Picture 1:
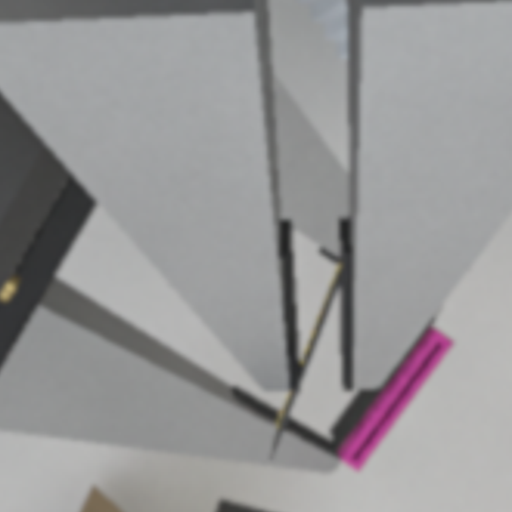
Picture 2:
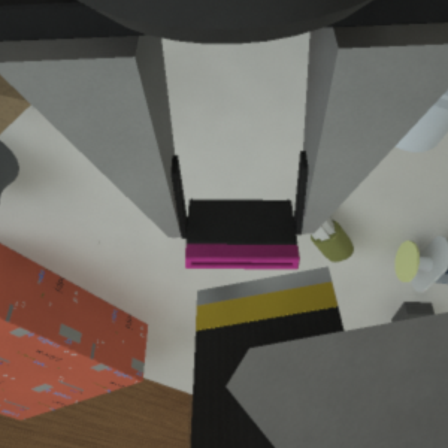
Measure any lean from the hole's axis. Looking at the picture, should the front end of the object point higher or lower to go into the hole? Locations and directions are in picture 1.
higher
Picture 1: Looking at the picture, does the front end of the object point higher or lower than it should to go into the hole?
lower
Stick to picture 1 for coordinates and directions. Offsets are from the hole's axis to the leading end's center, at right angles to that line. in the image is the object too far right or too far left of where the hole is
too far left
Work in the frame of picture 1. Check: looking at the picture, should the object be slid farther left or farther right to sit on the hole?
Farther right
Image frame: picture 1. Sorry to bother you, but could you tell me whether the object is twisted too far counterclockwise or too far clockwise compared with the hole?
Counterclockwise
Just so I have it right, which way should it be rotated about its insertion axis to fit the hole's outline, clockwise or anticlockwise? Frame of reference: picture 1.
Clockwise
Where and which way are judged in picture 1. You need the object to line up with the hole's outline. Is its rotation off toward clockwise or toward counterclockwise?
It's off toward counterclockwise.
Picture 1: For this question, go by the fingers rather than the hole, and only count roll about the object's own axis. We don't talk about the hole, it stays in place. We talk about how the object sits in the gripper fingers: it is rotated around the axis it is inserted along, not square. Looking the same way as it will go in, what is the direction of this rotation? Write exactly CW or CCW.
CW
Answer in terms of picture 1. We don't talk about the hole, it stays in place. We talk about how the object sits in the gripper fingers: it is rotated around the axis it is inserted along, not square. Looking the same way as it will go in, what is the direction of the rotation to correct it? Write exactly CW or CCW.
CCW
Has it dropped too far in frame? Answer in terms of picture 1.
No
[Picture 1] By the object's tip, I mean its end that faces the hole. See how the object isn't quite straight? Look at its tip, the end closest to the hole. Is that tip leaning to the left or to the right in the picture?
Right
